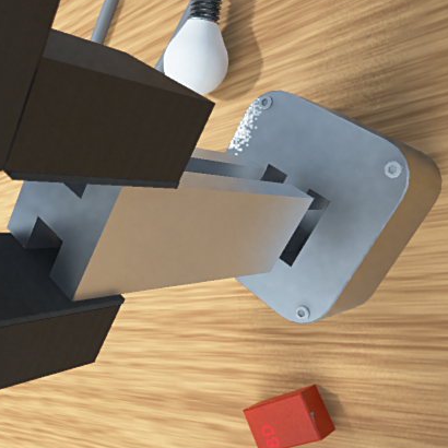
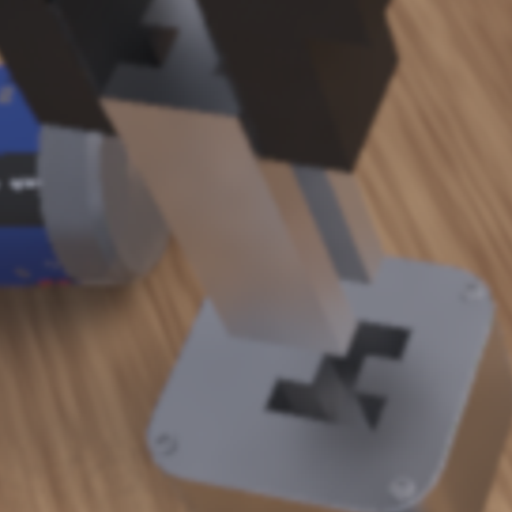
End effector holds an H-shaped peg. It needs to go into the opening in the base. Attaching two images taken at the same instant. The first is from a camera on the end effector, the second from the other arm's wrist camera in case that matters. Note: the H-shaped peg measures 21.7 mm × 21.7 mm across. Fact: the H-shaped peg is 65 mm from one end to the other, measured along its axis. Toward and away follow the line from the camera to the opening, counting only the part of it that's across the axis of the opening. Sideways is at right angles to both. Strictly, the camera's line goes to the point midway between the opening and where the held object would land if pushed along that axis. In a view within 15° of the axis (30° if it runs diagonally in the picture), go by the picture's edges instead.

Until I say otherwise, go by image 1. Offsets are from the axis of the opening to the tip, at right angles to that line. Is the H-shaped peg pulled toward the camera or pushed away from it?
pulled

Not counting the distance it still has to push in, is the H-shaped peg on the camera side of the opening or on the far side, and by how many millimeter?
On the camera side, 4 mm.

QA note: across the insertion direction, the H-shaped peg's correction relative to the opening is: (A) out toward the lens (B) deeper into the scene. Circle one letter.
B
